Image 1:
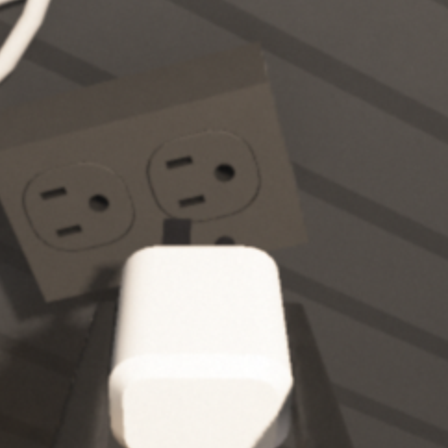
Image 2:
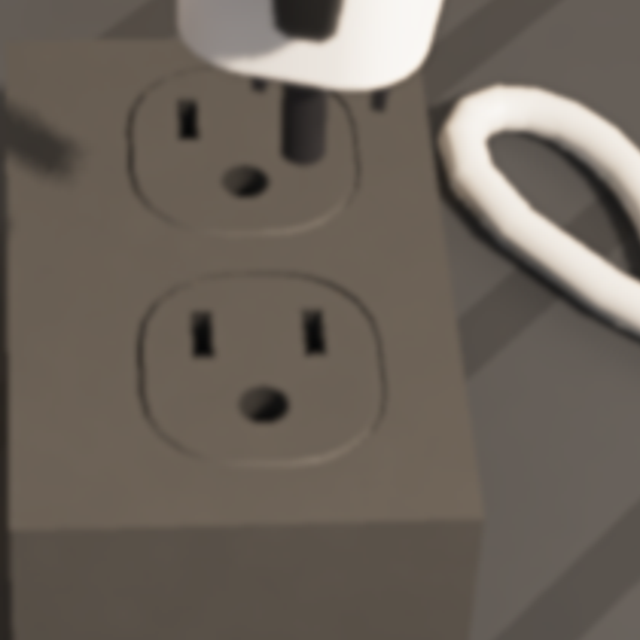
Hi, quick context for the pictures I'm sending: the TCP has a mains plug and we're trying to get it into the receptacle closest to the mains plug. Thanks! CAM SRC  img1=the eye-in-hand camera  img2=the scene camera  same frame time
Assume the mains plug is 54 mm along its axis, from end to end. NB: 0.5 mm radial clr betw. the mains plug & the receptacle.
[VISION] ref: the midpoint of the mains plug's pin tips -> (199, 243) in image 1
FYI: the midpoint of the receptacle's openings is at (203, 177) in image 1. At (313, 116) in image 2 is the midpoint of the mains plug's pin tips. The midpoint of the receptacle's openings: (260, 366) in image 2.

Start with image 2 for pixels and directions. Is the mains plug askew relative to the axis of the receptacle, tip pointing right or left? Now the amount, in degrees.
1 degree right
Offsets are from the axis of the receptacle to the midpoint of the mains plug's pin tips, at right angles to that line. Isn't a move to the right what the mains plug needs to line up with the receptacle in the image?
No
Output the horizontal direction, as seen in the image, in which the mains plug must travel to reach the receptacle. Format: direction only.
left
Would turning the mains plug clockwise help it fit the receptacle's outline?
No.
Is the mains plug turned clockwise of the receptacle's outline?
Yes.
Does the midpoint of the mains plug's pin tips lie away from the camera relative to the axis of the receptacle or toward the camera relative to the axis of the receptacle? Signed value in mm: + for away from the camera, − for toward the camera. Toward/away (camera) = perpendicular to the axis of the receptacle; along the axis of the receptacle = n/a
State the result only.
0.6
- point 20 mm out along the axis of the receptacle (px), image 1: (204, 217)
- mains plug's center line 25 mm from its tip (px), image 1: (200, 312)
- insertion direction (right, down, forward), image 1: [0.00, -0.48, 0.88]
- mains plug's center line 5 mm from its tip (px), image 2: (315, 80)
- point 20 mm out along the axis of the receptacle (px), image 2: (267, 239)
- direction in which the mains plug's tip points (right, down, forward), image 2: [-0.03, 0.71, 0.71]
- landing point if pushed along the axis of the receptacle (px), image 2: (298, 364)
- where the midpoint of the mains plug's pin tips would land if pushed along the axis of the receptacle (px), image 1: (198, 164)
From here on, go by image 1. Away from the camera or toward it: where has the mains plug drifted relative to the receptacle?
Toward it
